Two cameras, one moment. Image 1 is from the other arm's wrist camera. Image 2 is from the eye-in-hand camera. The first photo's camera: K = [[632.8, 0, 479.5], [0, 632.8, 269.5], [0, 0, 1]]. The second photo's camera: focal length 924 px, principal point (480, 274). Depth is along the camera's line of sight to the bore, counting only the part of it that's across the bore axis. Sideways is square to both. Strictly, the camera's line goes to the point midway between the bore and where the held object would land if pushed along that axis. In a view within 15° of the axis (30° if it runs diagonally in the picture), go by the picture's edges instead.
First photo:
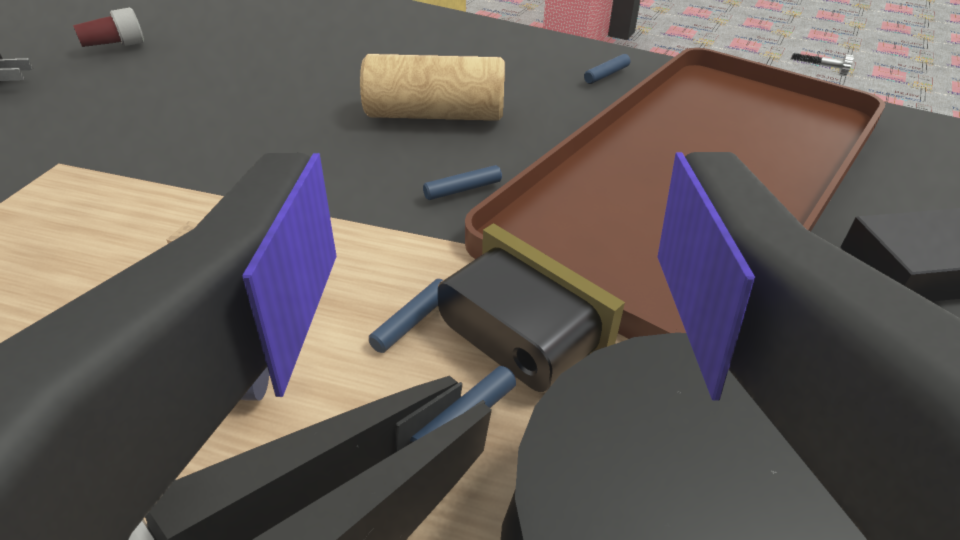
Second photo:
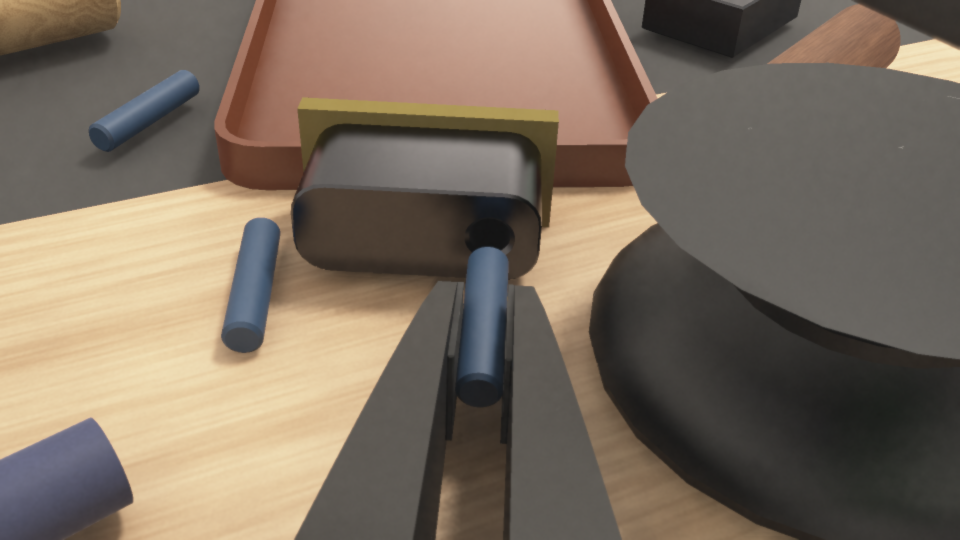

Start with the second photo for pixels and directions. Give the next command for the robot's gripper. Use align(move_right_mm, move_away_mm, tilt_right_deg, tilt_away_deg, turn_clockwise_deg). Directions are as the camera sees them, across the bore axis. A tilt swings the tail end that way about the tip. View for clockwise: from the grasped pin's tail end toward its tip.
align(-0.1, 0.1, 0, 0, 0)
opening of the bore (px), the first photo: (524, 361)
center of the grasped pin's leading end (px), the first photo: (508, 375)
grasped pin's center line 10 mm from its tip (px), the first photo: (484, 394)
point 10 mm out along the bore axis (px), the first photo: (502, 379)
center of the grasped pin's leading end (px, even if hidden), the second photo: (488, 261)
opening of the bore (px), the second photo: (489, 238)
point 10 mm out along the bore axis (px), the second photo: (487, 268)
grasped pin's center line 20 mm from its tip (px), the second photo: (483, 329)
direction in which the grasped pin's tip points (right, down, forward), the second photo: [0.05, -0.60, 0.80]
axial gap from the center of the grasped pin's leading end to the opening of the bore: 8 mm
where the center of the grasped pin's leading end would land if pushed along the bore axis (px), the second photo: (490, 238)
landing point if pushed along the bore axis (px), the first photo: (524, 361)
